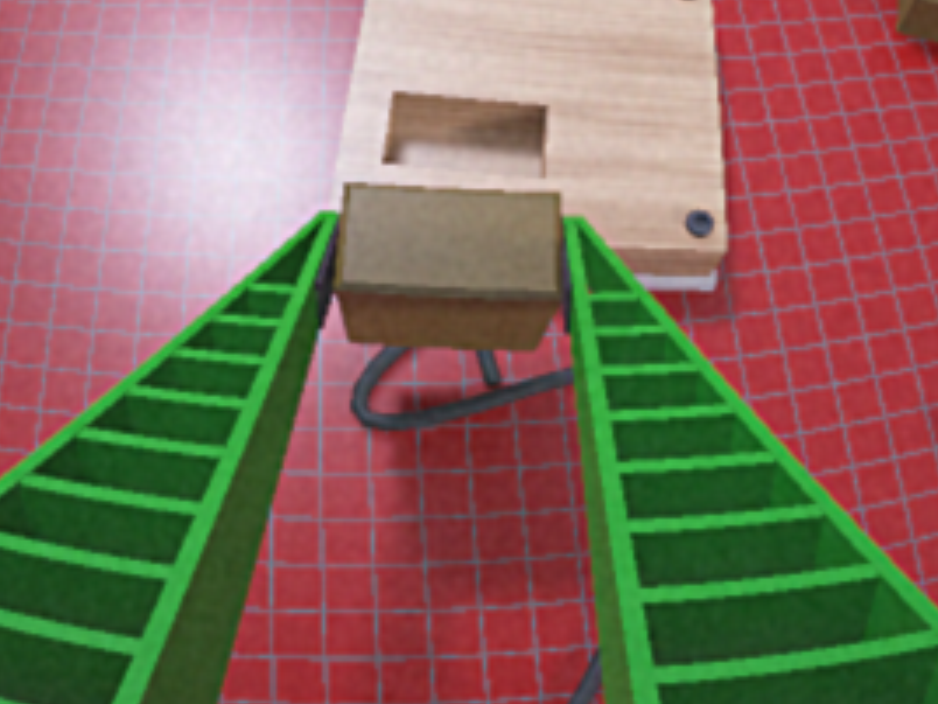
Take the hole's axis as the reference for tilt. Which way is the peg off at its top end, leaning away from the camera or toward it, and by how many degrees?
Toward the camera, 5°
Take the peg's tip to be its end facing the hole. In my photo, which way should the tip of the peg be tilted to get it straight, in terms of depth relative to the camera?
Toward the camera
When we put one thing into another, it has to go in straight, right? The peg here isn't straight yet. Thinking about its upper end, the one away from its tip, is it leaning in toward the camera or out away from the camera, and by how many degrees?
In toward the camera, 5 degrees.
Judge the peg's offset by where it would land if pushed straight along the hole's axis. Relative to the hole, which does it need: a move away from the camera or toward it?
away
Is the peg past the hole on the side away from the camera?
No
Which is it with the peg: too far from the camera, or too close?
Too close to the camera, 41.6 mm.
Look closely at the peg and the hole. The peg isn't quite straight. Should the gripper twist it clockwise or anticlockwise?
clockwise
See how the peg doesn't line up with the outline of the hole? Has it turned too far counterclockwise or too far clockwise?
counterclockwise
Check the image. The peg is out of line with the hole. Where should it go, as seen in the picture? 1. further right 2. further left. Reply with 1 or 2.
1
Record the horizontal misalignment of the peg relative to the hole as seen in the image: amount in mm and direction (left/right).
2.1 mm left
